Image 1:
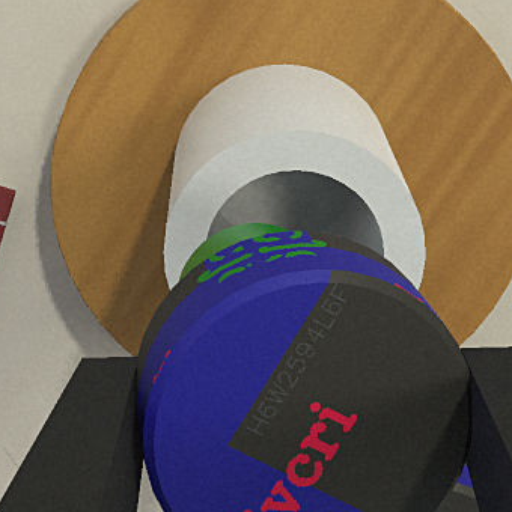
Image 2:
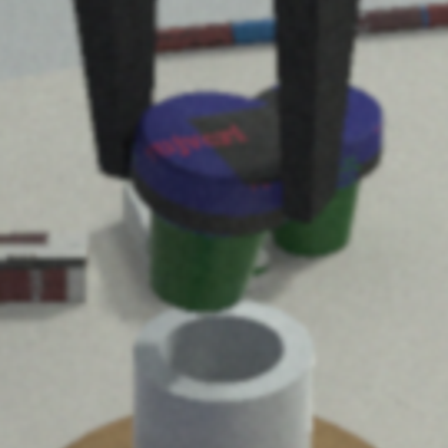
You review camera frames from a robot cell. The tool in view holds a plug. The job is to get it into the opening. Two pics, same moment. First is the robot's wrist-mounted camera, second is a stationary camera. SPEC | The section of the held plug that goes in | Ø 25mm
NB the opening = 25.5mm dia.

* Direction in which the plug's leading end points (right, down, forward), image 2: [-0.19, 0.92, 0.35]
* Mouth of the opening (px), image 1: (294, 255)
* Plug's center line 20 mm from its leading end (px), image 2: (212, 203)
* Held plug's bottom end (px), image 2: (196, 285)
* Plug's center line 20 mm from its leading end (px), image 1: (281, 362)
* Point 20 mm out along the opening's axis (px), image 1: (303, 317)
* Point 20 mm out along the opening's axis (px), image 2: (224, 265)
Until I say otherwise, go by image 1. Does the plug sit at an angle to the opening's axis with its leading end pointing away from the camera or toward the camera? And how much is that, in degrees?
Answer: Away, 1°
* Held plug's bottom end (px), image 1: (251, 295)
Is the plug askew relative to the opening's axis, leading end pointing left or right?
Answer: Left
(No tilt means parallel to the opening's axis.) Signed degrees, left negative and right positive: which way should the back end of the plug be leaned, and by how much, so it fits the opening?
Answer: -9°
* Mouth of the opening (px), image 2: (223, 348)
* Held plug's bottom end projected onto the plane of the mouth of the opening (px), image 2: (196, 340)
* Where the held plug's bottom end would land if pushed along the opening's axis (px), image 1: (249, 255)
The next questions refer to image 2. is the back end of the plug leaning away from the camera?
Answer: no
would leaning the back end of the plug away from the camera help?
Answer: yes
